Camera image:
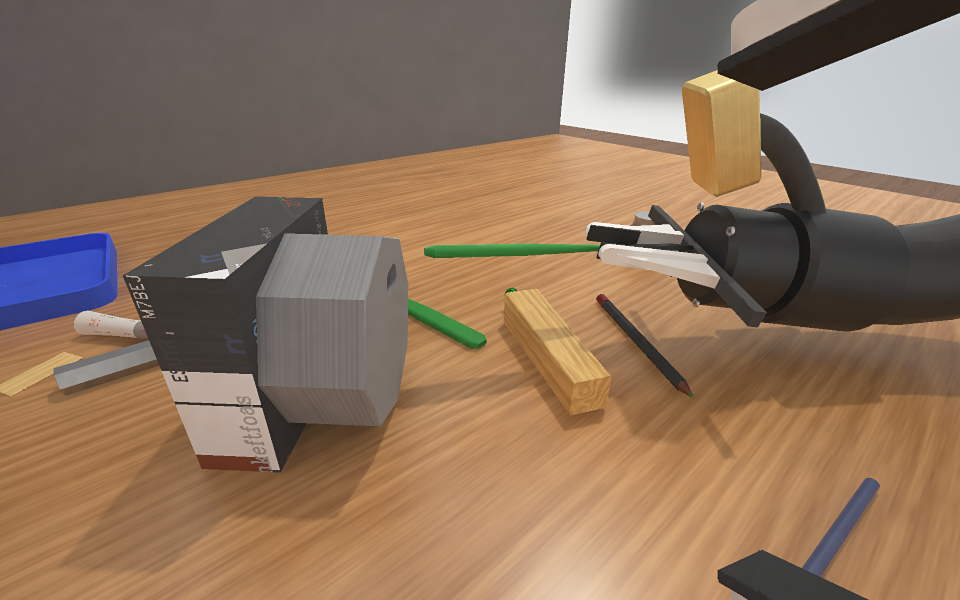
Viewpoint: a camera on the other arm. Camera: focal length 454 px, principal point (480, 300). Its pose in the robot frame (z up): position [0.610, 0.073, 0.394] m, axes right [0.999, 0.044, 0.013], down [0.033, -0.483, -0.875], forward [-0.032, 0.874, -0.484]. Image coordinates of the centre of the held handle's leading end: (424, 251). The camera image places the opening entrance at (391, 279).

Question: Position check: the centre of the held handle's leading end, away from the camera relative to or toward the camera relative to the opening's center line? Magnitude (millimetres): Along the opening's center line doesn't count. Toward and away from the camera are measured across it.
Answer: 18.5 mm away
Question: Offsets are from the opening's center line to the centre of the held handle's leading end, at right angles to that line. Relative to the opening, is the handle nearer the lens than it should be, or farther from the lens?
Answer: Farther
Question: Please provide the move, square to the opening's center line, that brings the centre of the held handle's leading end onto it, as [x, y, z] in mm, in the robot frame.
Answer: [0.0, -22.6, -4.7]
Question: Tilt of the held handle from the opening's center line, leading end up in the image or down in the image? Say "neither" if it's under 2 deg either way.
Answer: Down
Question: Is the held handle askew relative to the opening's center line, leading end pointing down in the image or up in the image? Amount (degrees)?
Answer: 3.5 deg down
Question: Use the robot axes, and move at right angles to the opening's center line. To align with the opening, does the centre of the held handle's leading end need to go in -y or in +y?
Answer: -y
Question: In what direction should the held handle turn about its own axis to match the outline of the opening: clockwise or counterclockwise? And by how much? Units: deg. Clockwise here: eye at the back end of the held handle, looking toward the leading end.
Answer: 18.7 deg counterclockwise
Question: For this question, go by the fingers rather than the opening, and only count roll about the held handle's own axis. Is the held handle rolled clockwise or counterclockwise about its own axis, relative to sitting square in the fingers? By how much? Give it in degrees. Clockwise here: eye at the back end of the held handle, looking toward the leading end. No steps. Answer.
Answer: 22.6 deg clockwise
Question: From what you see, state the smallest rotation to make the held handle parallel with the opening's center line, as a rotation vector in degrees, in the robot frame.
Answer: [0, -4, -16]
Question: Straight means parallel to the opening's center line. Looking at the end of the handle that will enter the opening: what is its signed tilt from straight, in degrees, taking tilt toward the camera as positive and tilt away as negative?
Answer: 16.2°
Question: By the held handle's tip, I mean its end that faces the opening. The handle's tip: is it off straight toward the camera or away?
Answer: Toward, by 16.2°.
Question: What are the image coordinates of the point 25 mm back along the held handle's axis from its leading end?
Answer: (473, 250)
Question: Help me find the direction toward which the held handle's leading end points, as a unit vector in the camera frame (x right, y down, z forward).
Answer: [-0.97, 0.05, -0.24]
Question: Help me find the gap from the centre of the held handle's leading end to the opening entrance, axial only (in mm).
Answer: 12.4
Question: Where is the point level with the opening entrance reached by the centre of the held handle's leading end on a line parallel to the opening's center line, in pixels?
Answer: (400, 251)
